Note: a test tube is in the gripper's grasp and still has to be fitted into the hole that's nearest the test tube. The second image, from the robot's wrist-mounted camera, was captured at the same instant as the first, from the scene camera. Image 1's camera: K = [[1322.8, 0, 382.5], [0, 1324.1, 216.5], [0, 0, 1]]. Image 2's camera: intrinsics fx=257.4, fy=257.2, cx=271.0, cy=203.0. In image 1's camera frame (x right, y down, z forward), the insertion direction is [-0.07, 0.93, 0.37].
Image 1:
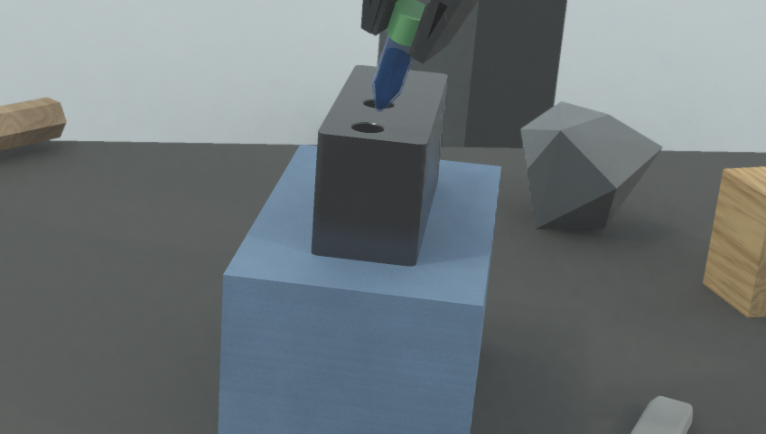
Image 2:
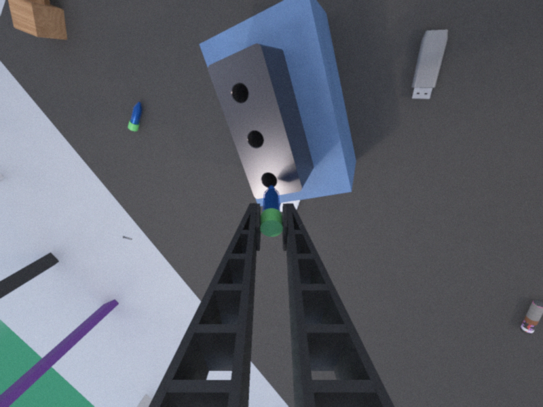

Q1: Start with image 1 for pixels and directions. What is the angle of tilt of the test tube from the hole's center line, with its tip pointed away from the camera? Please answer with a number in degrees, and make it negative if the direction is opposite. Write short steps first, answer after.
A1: If it were straight, the test tube would be seen about 73° from end-on
It's seen about 56° from end-on
Its rear end leans 73 - 56 = 17° nearer to the camera, so its tip points further from the camera
=> 17
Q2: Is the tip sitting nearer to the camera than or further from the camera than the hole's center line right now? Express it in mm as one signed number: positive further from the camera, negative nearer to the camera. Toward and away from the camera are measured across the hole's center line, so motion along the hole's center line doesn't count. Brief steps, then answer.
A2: Image 1: tip at (379, 109), hole at (367, 127)
Image 2: tip at (271, 187), hole at (269, 180)
Let g be the gap along the axis, d the offset away from image 1's camera, and s the offset to the right in image 1
s ≈ 3.3 mm
In image 1 it looks 6.1 mm out along the axis: 0.95 g + 0.31 d = 6.1
In image 2 it looks 4.1 mm across the axis (right is positive): -0.9 d + 0.44 s = 4.1
Solving: g = 7.4 mm, d = -2.9 mm
=> -2.9
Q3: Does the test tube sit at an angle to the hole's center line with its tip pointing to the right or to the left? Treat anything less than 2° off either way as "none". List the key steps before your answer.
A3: Tip at (379, 109)
30 mm back along its center line: (404, 35)
If it were straight, that would be at (385, 21)
The difference has a component of 19.7 px to the right
At about 3.1 px/mm, that's 19.7 / 3.1 = 6.4 mm
Its rear end leans asin(6.4 / 30) = 12° that way, so its tip points to the left
=> left
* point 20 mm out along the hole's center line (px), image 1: (372, 70)
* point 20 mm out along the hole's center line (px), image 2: (258, 192)
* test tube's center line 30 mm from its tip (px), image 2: (271, 216)
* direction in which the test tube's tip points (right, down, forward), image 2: [0.00, -0.61, 0.79]
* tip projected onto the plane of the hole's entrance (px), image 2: (274, 182)
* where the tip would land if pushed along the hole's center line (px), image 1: (377, 130)
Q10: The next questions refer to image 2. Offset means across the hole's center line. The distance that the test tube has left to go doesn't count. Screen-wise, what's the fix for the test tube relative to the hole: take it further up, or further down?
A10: Take it further up on the screen.
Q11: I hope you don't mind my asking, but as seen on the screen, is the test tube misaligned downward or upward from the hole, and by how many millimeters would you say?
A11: Downward, 1.2 mm
